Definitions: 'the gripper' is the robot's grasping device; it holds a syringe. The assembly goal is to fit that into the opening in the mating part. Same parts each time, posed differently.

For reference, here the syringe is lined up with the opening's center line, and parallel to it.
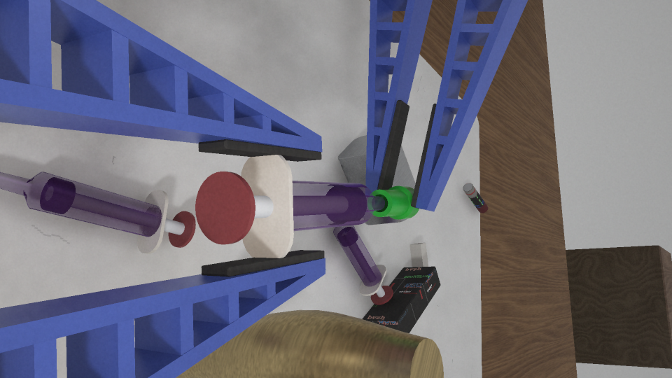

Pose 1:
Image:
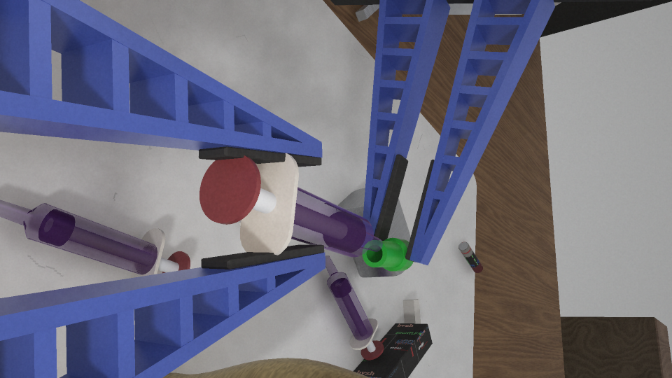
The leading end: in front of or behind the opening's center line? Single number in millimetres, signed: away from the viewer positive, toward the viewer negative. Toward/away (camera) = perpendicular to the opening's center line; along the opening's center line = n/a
-2.1
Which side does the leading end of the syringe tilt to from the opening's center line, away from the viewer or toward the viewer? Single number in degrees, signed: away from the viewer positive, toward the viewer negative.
0
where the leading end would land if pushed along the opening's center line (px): (380, 245)

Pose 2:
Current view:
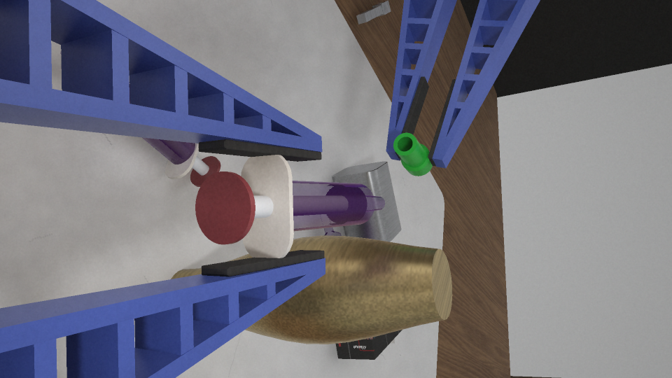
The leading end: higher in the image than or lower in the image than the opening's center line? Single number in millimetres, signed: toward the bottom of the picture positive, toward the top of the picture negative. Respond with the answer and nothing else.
+29.9
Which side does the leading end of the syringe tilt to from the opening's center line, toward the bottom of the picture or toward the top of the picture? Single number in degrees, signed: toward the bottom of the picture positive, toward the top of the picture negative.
-14
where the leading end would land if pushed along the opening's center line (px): (397, 217)

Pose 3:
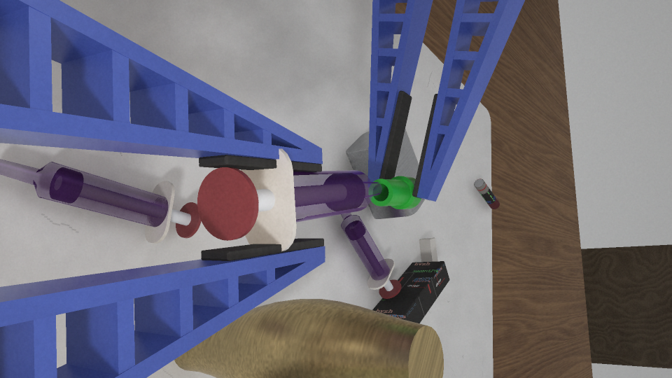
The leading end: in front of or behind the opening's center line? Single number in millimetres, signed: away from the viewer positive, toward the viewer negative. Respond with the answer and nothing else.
+0.7
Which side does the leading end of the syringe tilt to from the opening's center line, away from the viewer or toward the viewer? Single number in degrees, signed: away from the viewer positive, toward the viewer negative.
+3
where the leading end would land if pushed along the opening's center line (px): (378, 188)
